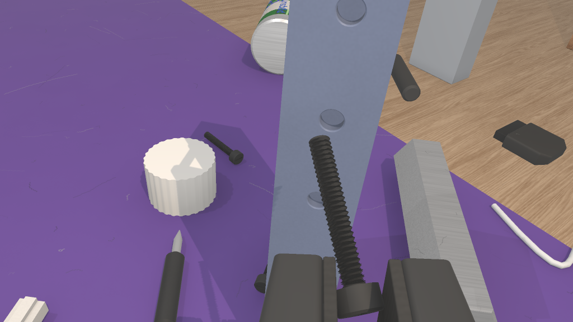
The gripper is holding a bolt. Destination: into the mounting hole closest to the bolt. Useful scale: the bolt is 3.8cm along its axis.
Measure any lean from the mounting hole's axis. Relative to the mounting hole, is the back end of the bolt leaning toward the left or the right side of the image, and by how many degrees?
Toward the right side, 25 degrees
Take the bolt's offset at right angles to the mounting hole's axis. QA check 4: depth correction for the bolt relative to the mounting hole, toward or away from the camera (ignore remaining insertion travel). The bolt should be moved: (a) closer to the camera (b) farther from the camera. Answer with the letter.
b
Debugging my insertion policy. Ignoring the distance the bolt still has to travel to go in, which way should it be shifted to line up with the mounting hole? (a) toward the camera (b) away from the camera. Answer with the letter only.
b
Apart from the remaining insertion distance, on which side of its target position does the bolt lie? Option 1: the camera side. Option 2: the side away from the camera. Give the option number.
1
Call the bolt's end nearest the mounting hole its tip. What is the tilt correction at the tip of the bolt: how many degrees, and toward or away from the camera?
28° away from the camera
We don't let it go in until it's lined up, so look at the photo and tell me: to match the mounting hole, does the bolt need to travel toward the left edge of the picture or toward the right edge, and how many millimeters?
Toward the right edge, 1.9 mm
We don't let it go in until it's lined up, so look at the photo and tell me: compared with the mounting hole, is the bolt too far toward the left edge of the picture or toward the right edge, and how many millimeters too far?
Toward the left edge, 1.9 mm
